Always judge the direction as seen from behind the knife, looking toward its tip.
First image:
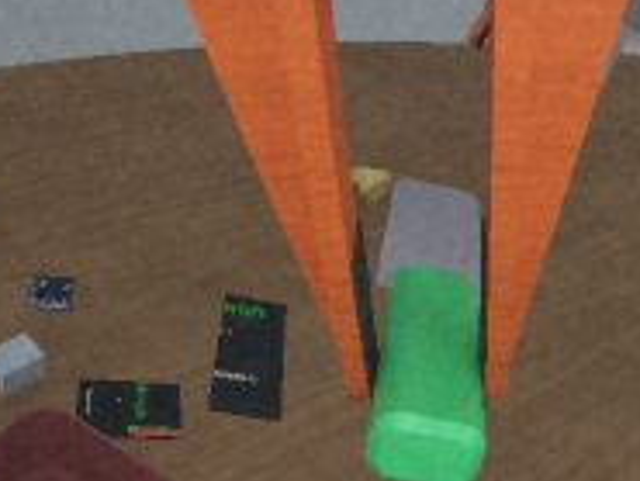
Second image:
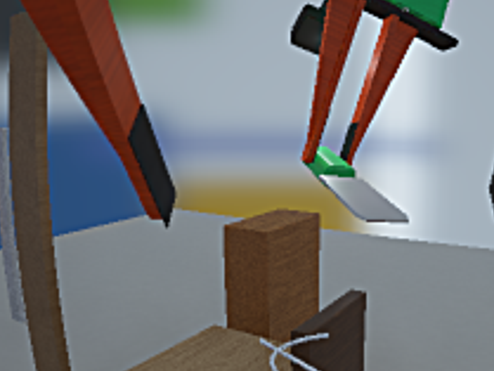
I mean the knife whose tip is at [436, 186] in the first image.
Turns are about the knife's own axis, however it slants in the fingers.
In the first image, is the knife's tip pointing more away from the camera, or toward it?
away

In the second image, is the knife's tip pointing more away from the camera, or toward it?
toward

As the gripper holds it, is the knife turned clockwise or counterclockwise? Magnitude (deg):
clockwise, 15.2°
